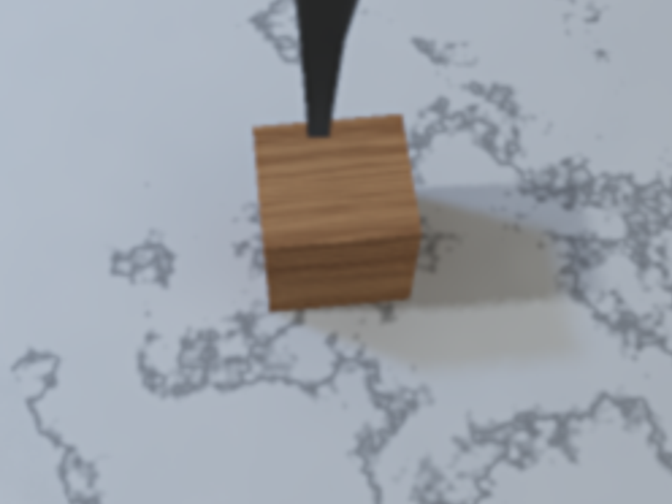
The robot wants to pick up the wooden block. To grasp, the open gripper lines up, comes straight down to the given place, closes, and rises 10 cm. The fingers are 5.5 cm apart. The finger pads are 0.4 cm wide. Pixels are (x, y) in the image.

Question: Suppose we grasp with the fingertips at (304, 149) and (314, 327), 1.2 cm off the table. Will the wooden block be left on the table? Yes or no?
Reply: No
